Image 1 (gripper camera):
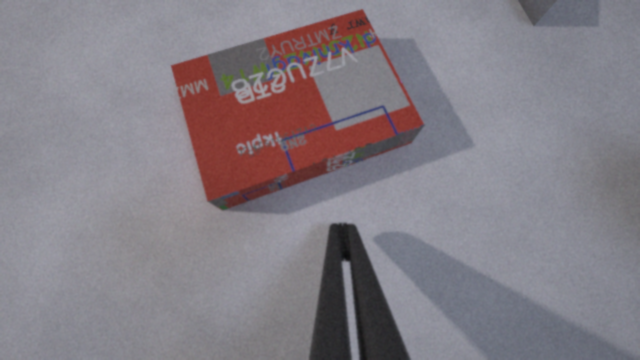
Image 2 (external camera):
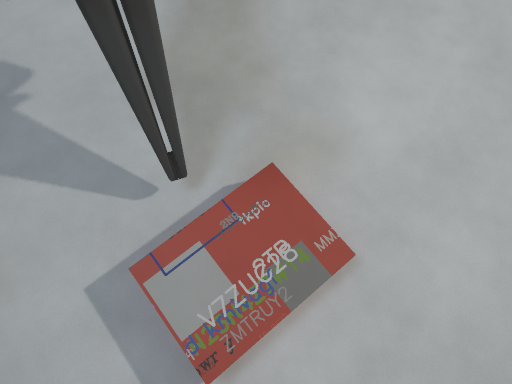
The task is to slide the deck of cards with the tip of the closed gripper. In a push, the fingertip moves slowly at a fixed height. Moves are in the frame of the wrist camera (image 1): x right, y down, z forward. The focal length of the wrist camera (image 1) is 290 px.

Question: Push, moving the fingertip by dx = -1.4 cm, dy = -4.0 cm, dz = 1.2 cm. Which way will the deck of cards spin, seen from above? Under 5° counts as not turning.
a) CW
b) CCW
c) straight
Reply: c

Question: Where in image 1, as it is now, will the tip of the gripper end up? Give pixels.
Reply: [308, 134]

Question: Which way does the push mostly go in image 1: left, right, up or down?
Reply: up

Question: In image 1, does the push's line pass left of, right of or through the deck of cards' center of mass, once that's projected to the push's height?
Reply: Through it
